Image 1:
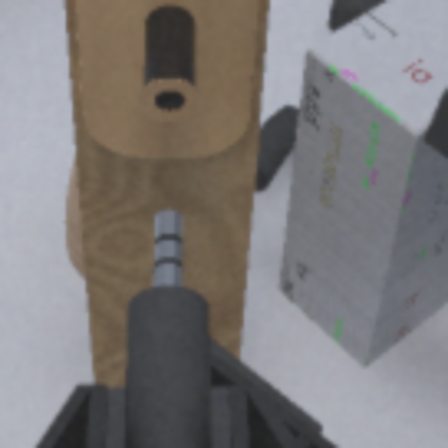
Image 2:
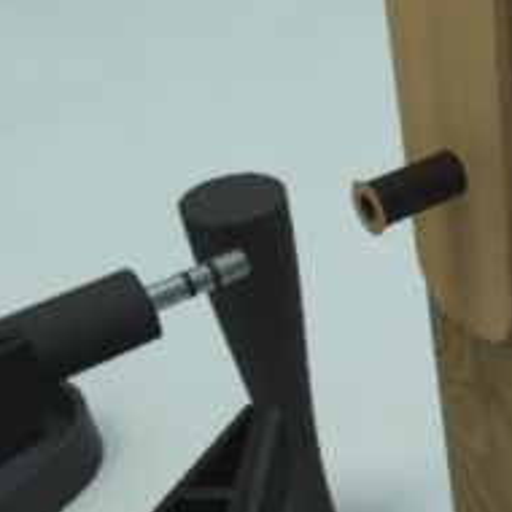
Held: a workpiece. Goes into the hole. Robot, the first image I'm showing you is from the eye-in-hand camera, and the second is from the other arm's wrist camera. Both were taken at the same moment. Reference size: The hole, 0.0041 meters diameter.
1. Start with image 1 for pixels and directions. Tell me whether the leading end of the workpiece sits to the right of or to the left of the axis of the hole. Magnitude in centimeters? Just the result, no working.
0.00 cm
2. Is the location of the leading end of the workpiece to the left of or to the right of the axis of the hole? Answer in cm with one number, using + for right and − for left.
0.00
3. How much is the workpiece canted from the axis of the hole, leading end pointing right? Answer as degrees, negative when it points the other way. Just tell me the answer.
-0.1
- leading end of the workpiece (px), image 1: (169, 215)
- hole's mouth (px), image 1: (169, 100)
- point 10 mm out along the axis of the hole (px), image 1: (169, 157)
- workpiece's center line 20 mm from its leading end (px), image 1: (168, 352)
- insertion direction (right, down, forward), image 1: [0.00, -0.82, 0.57]
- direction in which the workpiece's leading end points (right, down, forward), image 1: [0.00, -0.82, 0.57]
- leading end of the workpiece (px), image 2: (244, 260)
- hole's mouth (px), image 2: (368, 208)
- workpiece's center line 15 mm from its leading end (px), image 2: (135, 306)
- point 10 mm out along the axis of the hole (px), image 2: (306, 234)
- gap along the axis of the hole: 1.94 cm
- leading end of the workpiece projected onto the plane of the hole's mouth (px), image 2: (368, 208)
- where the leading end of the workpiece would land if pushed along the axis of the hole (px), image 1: (169, 101)
